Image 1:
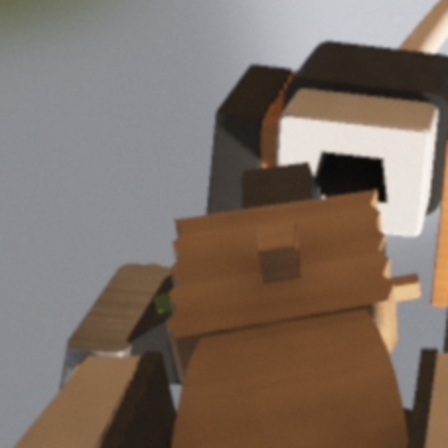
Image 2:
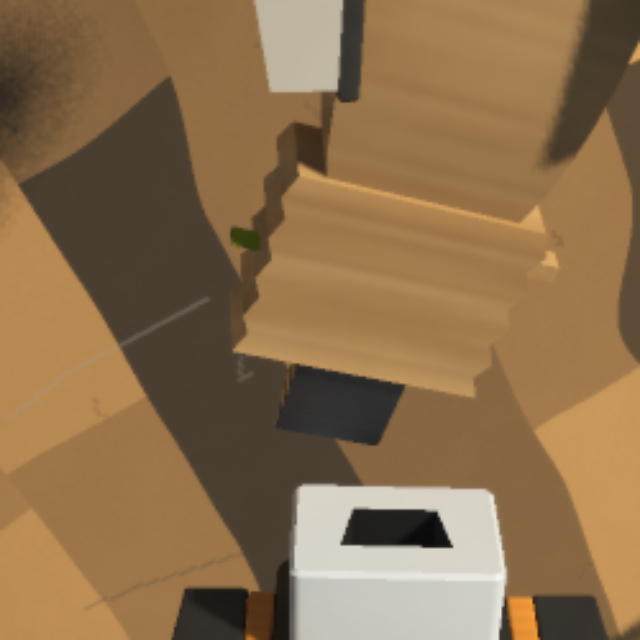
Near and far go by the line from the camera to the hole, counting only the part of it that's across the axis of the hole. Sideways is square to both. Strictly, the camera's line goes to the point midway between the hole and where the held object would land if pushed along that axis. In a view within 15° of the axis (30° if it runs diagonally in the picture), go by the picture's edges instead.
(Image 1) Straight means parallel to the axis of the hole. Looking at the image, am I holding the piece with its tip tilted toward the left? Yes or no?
Yes

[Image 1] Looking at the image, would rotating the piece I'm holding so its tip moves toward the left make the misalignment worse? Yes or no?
Yes

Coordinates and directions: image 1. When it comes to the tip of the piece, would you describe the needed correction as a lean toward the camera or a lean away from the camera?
Away

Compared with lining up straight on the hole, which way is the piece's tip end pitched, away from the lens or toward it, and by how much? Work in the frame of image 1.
Toward the lens, 6.3°

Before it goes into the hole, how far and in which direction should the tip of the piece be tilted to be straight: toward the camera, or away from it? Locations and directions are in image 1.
6.3° away from the camera

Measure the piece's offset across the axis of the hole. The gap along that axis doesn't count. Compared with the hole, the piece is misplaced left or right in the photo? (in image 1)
Left

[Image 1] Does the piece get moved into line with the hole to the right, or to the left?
right

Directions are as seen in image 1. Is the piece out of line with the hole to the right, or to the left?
left

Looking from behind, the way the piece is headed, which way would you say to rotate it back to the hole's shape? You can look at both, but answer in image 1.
Clockwise.

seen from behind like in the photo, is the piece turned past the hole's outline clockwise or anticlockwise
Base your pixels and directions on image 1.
anticlockwise

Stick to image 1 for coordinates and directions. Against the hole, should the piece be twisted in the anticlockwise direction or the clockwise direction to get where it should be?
clockwise
